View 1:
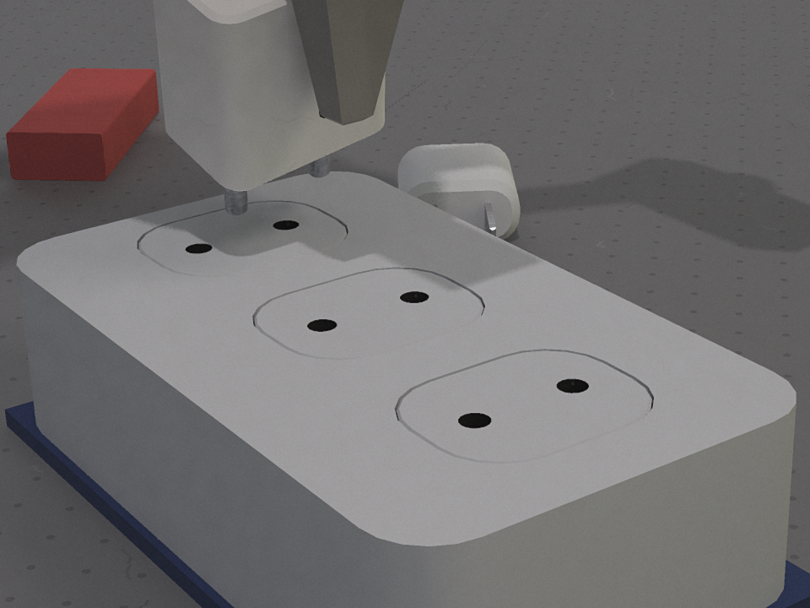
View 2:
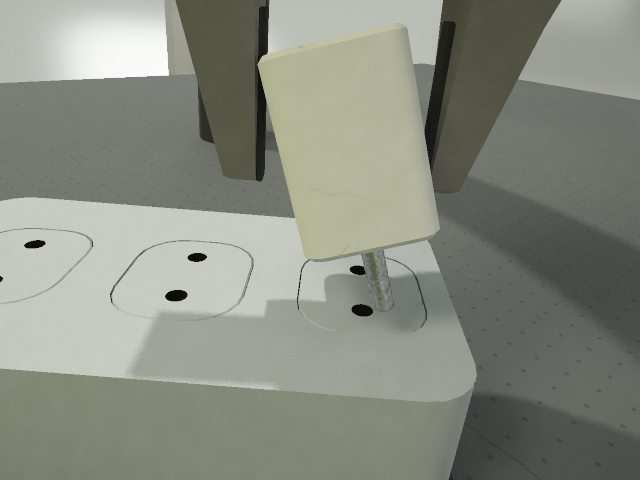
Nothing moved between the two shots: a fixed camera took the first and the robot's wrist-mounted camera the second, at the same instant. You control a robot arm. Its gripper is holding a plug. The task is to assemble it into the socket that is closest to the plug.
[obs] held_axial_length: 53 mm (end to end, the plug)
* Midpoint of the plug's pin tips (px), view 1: (278, 190)
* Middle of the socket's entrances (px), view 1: (243, 236)
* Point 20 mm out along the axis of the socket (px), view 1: (236, 136)
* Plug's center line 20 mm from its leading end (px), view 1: (274, 107)
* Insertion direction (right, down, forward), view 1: [0.03, 0.91, 0.41]
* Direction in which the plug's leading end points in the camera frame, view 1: [-0.01, 0.73, 0.69]
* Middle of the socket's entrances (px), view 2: (360, 288)
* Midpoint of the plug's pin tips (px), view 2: (379, 291)
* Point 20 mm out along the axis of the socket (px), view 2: (369, 215)
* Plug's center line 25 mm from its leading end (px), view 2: (357, 184)
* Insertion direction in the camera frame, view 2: [-0.07, 0.90, 0.44]
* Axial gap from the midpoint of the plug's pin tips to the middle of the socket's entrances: 5.9 mm
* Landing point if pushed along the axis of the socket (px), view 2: (376, 312)
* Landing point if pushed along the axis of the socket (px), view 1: (280, 219)

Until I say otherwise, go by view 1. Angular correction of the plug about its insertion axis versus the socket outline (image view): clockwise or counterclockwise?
clockwise

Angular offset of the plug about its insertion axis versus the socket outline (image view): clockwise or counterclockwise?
counterclockwise

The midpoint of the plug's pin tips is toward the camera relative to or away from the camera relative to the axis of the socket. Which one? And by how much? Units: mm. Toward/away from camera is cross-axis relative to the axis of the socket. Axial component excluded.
Away, 7.7 mm

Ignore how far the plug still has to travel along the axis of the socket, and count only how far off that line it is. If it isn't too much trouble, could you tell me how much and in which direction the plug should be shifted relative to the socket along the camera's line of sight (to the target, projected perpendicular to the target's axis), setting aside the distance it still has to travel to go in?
7.7 mm toward the camera

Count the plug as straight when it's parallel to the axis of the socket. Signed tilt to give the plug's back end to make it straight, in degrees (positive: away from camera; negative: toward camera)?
+19°

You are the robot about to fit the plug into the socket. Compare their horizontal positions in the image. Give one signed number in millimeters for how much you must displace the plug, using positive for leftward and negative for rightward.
+7.3 mm

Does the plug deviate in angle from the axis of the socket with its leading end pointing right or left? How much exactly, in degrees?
0 degrees

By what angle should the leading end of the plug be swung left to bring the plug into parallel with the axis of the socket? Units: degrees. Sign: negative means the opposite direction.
0
